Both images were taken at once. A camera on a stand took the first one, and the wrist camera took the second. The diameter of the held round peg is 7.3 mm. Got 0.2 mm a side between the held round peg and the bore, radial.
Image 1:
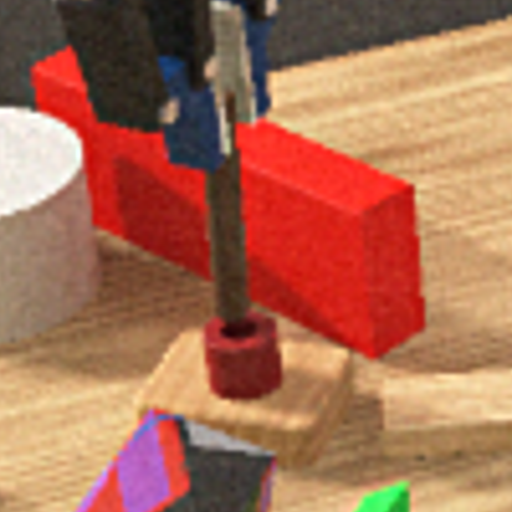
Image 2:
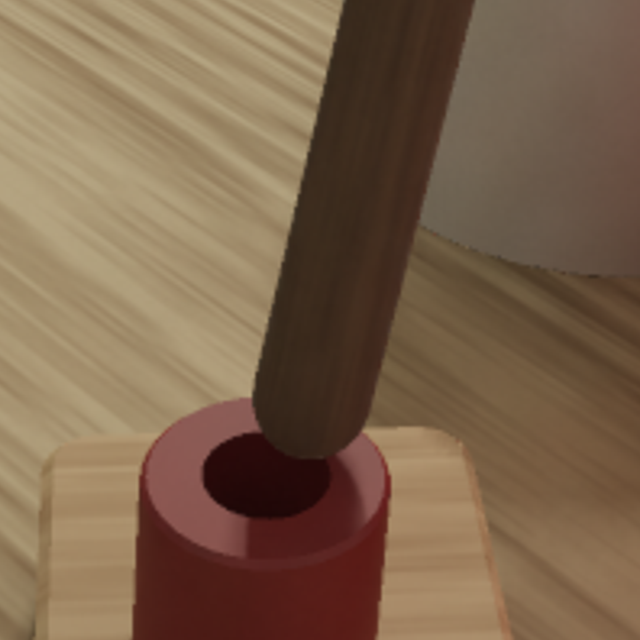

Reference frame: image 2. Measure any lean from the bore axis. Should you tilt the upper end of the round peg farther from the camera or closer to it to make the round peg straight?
closer
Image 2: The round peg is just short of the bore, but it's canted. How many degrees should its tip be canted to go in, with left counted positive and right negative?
-7.9°
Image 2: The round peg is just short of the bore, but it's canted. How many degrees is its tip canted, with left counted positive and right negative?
+7.9°
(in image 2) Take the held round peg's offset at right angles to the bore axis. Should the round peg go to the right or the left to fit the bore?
It should go to the left.
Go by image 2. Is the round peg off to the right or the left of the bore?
It's off to the right.
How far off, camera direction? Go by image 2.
2.5 mm too far from the camera.
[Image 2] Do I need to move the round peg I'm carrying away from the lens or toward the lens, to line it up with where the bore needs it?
I need to move it toward the lens.
